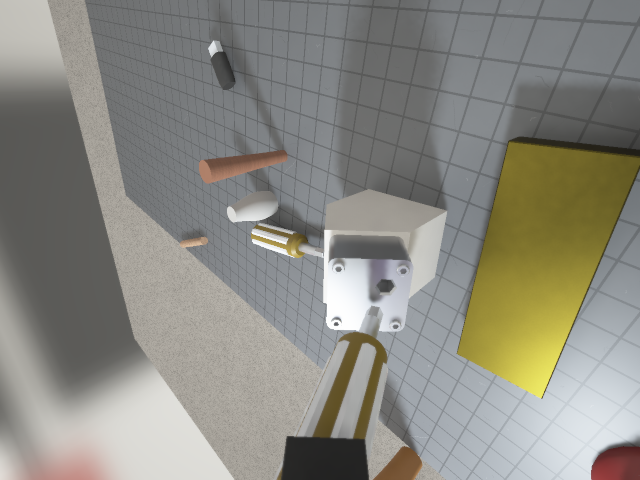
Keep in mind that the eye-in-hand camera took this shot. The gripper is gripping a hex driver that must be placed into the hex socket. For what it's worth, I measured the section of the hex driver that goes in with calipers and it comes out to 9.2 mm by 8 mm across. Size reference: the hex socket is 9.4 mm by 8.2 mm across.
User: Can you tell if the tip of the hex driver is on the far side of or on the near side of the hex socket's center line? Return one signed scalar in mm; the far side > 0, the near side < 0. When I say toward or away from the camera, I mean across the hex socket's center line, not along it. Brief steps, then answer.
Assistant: Leading end at (375, 312), hex socket at (386, 287)
Gap along the axis ≈ 4.9 mm
Pushed straight in, it lands at (374, 306)
Its miss has a component of 16.9 px to the far side
Scale that way ≈ 1.5 px/mm
Offset = 16.9 / 1.5 = 11.3 mm
So: 11.3
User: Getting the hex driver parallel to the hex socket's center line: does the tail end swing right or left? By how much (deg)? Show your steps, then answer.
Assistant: Leading end at (375, 312)
50 mm back along its center line: (353, 378)
If it were straight, that would be at (387, 389)
The difference has a component of 31.2 px left
At about 2.44 px/mm, that's 31.2 / 2.44 = 12.8 mm
Its tail end leans asin(12.8 / 50) = 15° that way, so its leading end points right
So: Right, 15°
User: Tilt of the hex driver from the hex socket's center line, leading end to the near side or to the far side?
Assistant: Far side
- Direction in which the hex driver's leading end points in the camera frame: [0.32, -0.36, 0.88]
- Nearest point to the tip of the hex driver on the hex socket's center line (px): (387, 292)
